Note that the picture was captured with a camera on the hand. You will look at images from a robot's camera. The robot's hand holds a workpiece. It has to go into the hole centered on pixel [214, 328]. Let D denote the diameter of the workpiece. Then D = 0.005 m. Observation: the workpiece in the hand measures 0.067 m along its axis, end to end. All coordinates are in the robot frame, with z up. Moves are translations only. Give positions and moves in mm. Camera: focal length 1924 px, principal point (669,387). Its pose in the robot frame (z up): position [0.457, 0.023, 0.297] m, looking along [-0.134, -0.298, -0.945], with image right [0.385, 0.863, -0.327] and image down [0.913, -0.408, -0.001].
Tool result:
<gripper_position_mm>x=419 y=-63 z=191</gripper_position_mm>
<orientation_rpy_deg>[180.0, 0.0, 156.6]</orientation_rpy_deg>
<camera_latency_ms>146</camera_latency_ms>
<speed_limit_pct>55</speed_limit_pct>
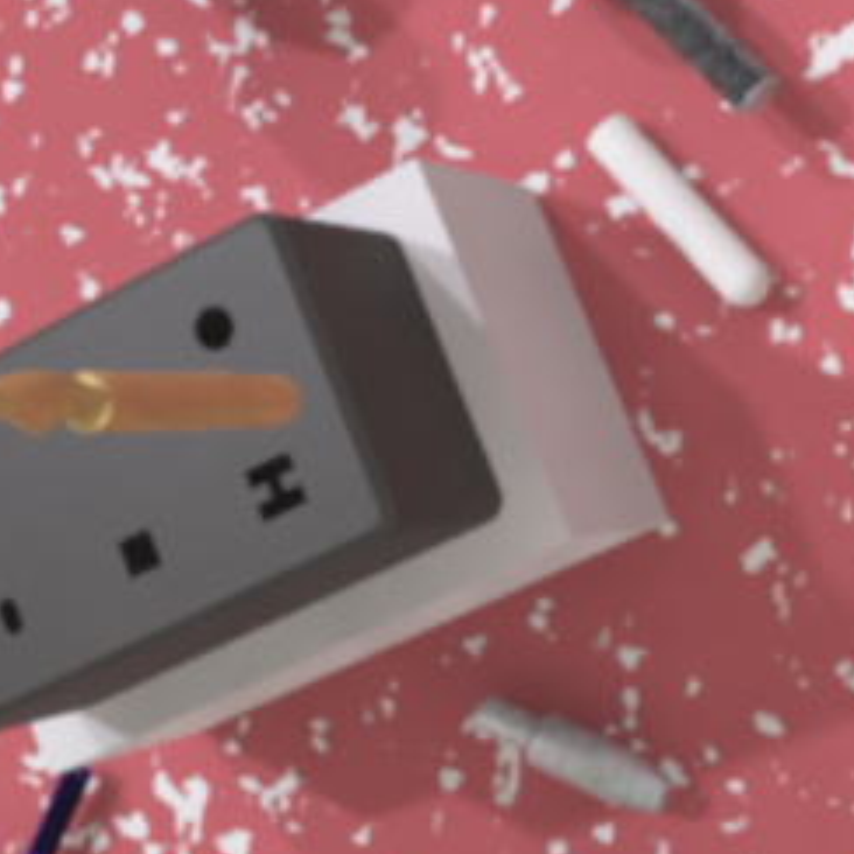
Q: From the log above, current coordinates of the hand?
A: x=419 y=-63 z=191
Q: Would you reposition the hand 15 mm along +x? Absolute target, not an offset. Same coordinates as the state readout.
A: x=434 y=-63 z=191
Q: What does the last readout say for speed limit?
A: 55%
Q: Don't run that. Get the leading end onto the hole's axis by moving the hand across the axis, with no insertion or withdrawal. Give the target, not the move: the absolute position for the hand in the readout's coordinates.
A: x=396 y=-93 z=191
